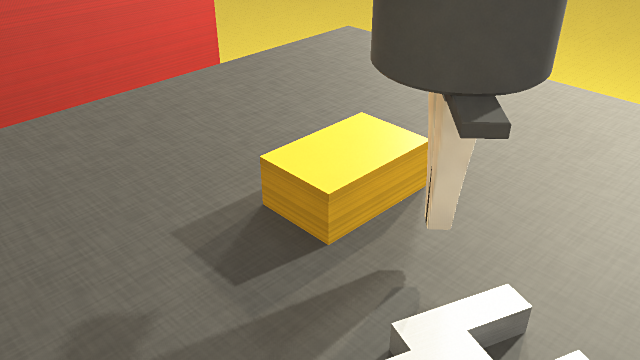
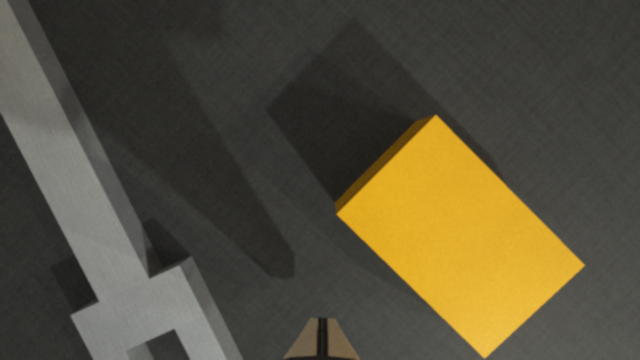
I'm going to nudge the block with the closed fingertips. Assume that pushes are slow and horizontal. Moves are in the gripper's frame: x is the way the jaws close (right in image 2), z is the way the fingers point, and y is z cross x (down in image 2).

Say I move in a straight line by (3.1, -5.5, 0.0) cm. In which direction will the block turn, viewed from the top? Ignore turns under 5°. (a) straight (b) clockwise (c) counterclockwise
b
